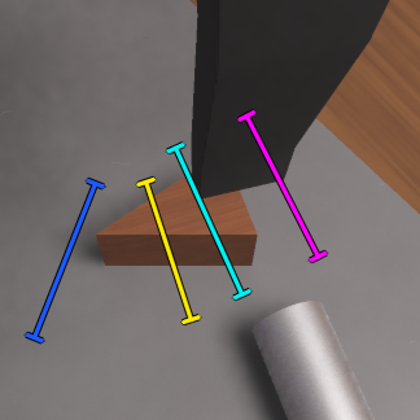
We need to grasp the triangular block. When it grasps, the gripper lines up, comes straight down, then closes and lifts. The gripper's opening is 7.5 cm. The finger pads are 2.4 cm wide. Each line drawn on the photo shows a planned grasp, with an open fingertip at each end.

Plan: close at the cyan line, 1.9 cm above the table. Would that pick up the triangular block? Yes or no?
Yes
